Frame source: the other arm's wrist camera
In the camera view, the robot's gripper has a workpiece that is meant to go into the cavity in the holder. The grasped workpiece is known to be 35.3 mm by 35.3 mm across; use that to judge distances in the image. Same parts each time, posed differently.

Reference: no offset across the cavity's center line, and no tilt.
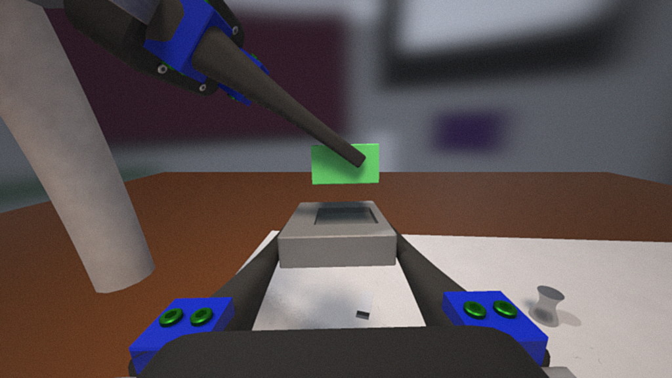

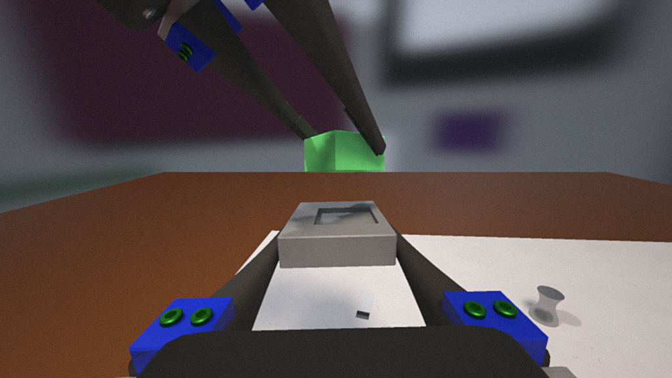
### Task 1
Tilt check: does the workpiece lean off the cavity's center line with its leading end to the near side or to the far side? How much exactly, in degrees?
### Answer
Near side, 6.9°
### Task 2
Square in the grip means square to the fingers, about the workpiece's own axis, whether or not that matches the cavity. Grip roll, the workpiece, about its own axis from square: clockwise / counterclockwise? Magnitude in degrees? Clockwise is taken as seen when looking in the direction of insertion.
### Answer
Clockwise, 11.5°
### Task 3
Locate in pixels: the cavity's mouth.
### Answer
(345, 214)
